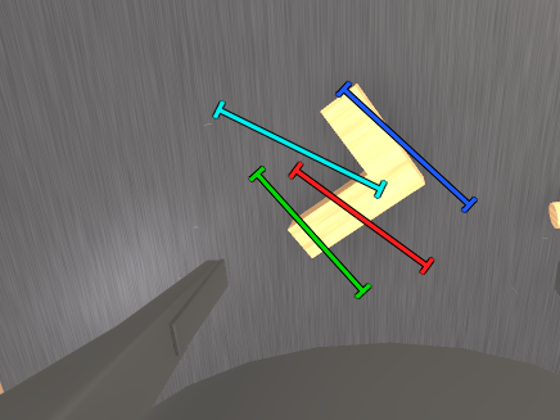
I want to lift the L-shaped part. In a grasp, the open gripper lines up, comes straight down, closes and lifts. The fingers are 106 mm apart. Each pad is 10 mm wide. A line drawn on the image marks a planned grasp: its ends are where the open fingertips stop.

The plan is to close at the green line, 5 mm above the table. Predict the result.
It's held firmly, and lifts cleanly.
